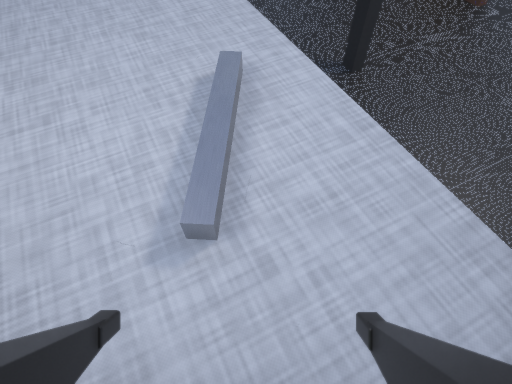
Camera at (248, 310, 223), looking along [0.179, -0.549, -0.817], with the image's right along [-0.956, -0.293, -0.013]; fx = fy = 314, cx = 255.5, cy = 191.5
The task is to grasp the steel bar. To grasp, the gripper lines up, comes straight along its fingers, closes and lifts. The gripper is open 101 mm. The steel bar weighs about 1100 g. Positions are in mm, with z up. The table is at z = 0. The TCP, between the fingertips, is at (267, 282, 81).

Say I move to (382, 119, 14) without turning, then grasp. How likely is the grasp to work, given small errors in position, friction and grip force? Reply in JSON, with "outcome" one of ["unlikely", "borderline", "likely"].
{"outcome": "likely"}

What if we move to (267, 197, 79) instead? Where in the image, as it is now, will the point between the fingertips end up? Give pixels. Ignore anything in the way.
(285, 174)

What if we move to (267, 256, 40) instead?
(256, 293)
